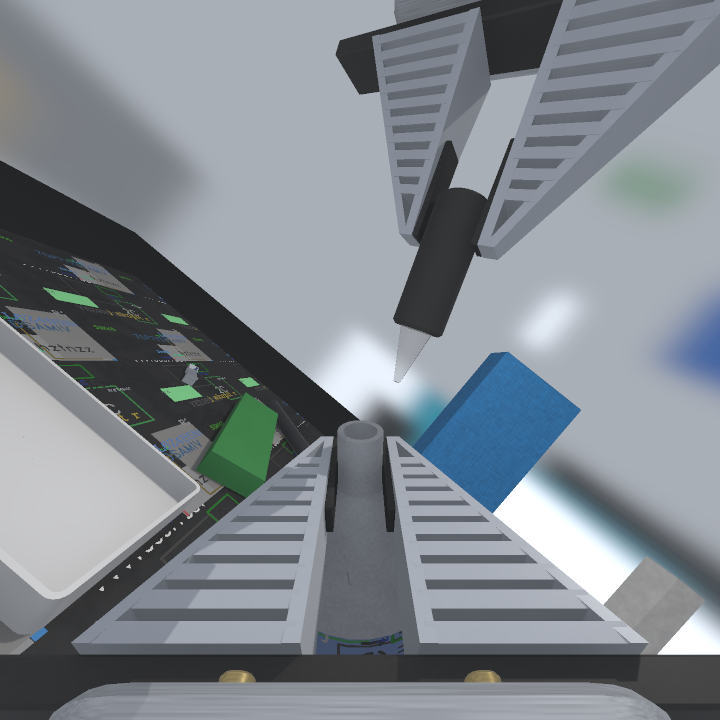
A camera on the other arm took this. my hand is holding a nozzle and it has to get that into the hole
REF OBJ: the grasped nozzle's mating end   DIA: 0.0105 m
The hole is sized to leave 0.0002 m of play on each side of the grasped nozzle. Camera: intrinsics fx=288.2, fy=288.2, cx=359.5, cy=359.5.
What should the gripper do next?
Swing the nozzle's rear end 18 deg left and 9 deg towards the camera, pivoting on its leading end. Shift the nozzle 11 mm left and 8 mm towards the camera. Then guide it straight in.
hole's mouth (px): (360, 430)
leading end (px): (396, 381)
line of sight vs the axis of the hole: 61 deg
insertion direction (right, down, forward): [-0.01, 0.97, 0.26]
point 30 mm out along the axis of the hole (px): (361, 338)
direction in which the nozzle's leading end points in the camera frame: [-0.33, 0.93, 0.12]
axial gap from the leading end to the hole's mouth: 14 mm
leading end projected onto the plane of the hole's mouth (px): (394, 420)
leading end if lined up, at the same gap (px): (361, 389)
